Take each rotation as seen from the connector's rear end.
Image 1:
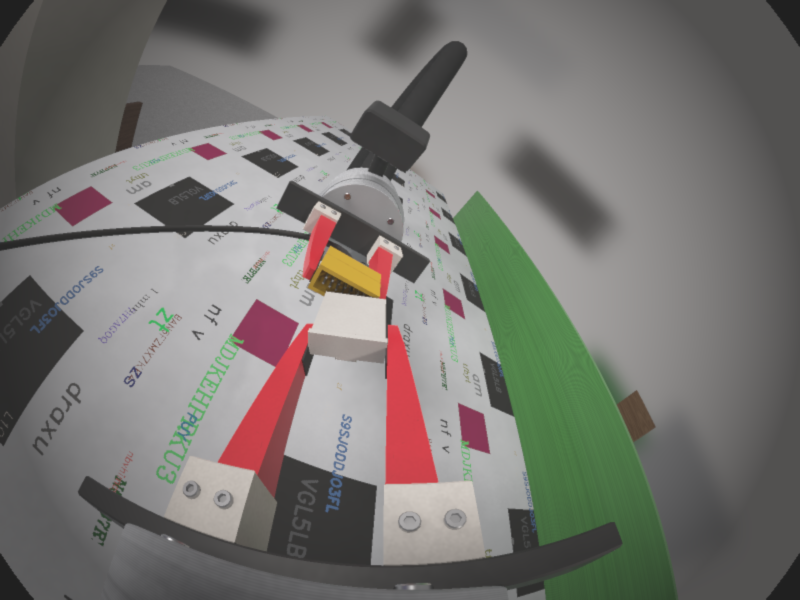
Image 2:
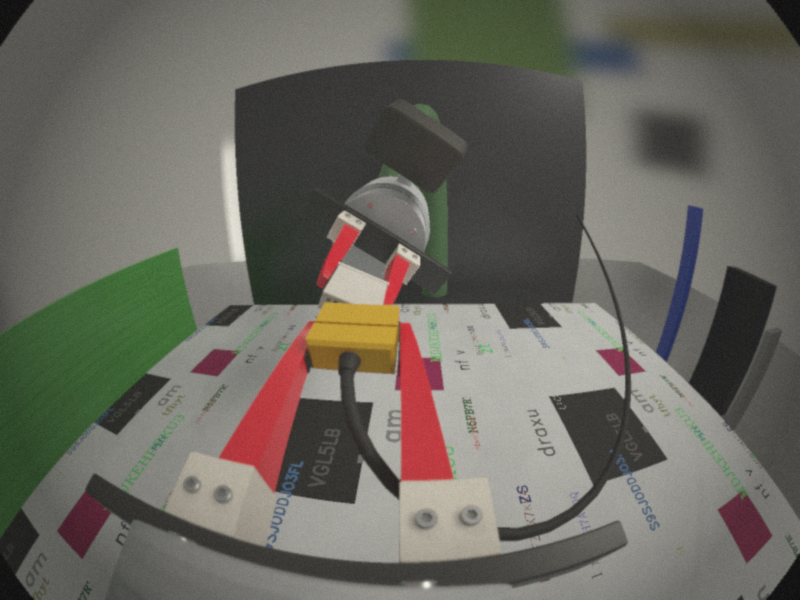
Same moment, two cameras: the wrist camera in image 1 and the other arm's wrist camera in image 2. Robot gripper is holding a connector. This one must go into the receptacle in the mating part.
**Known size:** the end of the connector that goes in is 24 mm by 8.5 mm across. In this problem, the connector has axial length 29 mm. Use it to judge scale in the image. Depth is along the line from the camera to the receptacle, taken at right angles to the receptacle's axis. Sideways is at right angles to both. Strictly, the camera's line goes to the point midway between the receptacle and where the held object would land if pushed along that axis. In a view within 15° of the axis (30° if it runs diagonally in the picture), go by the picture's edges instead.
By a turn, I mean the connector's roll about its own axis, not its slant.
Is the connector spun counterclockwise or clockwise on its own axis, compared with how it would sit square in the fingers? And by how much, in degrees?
8° clockwise
